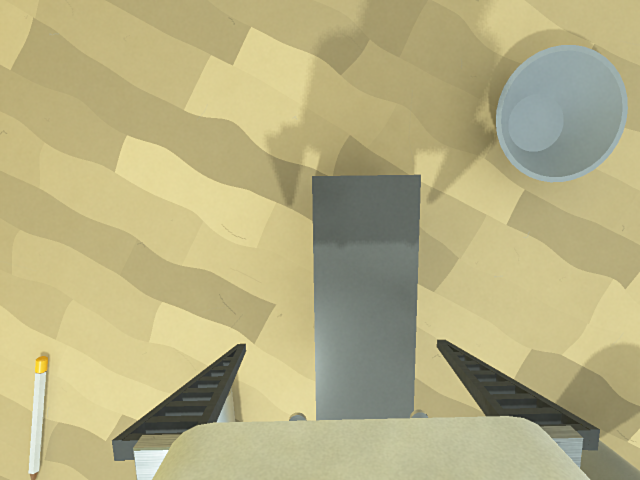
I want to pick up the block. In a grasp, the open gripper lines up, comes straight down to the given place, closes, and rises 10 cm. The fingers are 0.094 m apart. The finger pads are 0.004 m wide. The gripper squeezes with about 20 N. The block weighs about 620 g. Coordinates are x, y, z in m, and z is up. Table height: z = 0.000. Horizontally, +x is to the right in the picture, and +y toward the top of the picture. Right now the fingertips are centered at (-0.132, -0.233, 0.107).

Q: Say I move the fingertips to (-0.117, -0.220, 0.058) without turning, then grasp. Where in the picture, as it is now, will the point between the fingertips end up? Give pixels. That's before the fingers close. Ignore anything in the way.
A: (361, 289)

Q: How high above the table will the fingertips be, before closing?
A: 0.058 m

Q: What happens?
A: It's held firmly, and lifts cleanly.

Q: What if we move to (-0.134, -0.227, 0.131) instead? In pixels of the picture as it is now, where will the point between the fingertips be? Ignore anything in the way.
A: (341, 359)

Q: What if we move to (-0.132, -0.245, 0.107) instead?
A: (341, 368)

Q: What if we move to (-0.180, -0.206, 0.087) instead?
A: (252, 281)

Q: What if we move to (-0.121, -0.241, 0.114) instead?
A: (366, 366)
